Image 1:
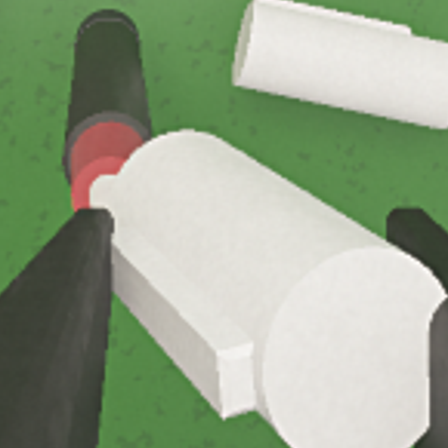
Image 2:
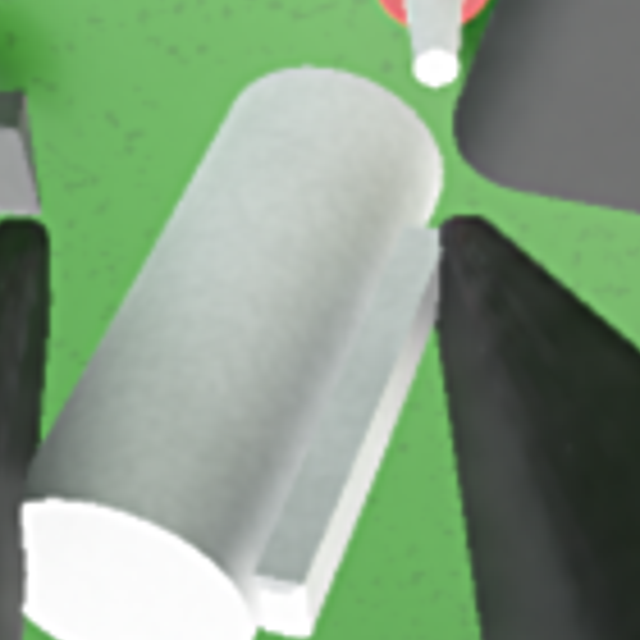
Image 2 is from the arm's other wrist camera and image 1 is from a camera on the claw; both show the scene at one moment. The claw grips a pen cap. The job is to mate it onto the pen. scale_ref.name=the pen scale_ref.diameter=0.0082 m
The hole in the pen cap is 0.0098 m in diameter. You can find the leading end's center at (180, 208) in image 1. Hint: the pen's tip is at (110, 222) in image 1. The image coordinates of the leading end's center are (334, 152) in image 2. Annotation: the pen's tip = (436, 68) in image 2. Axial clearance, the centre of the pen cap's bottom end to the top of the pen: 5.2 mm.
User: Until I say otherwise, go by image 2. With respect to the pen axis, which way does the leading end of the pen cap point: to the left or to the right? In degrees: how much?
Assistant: 16° right
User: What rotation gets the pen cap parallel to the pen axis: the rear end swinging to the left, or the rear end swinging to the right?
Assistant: Right
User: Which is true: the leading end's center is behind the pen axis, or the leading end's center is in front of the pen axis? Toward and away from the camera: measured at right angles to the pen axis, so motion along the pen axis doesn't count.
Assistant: Behind
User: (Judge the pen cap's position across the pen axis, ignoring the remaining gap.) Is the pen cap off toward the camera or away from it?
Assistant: away
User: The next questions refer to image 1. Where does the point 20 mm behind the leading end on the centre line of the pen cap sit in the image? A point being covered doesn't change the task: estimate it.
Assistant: (270, 282)
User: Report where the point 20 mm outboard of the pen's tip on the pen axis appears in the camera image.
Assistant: (111, 304)
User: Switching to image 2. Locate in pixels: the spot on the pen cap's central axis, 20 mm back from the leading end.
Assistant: (221, 386)
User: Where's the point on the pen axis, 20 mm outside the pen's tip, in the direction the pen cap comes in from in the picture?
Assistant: (442, 299)
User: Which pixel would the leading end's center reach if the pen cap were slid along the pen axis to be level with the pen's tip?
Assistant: (336, 97)
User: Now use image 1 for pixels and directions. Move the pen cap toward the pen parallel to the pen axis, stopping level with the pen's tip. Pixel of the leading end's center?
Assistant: (177, 191)
